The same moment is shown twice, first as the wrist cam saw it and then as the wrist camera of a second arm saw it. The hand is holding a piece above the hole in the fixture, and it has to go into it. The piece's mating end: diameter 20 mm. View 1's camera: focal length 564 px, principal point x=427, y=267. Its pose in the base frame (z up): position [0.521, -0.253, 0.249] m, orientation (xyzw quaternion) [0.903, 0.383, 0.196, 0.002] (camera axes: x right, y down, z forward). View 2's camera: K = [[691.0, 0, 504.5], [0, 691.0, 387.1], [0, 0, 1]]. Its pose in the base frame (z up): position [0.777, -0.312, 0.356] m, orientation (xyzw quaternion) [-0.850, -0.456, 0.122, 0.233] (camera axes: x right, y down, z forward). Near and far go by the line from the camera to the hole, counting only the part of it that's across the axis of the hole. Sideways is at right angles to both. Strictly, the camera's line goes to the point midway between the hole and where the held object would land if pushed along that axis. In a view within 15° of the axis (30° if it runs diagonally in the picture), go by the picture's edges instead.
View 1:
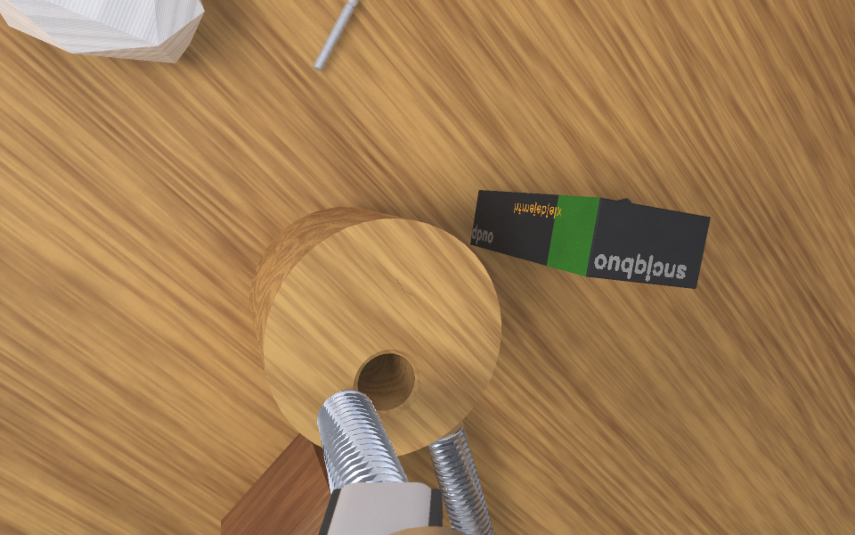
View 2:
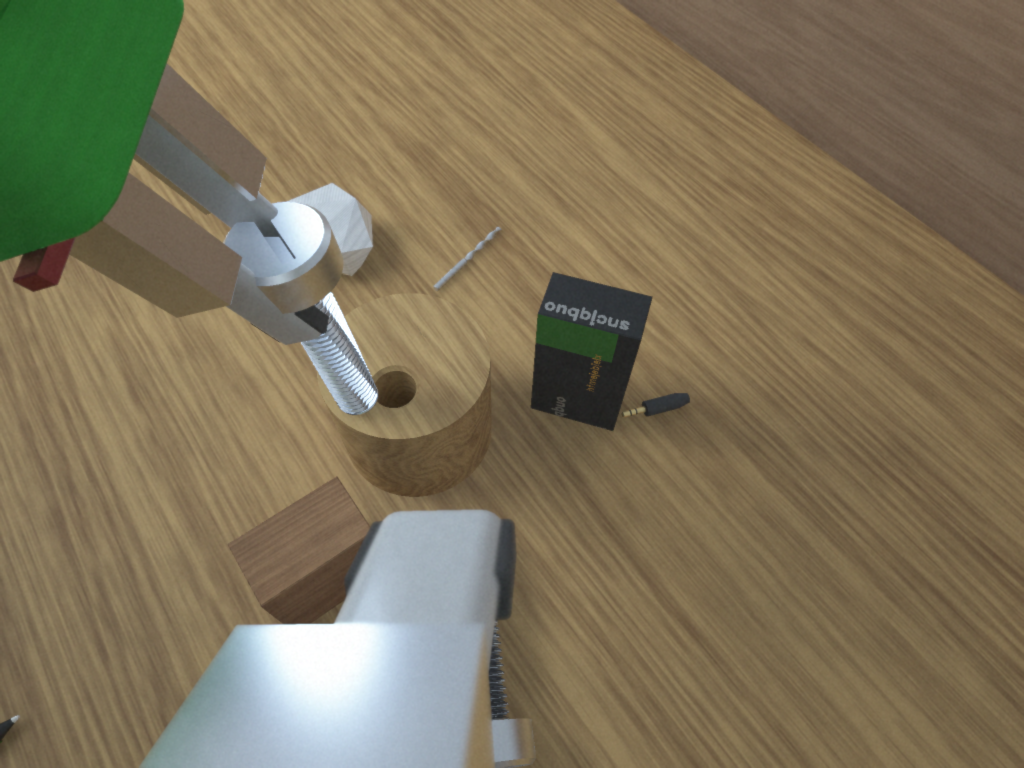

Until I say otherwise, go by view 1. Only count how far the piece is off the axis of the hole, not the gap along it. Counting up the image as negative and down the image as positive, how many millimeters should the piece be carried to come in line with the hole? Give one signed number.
-9.0 mm
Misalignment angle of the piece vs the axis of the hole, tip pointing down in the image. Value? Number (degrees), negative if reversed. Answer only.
0
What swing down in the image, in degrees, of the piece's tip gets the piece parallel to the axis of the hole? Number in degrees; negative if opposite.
0
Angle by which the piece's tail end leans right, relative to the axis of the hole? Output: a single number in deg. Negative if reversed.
-5
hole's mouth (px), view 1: x=388, y=384
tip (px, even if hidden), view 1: x=346, y=416
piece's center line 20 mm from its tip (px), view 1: x=355, y=443
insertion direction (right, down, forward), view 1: [-0.35, -0.15, 0.92]
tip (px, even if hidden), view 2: x=358, y=398
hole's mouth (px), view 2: x=394, y=387
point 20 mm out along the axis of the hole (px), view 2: x=388, y=364
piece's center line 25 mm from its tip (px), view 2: x=343, y=369
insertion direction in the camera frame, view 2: [0.00, 0.51, 0.86]
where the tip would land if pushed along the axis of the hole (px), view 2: x=358, y=399
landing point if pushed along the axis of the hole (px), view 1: x=345, y=415
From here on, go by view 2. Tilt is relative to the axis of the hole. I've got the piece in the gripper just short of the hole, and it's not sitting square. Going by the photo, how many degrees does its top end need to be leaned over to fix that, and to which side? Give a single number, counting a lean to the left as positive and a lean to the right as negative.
-5°
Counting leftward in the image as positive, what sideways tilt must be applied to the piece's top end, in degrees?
-5°
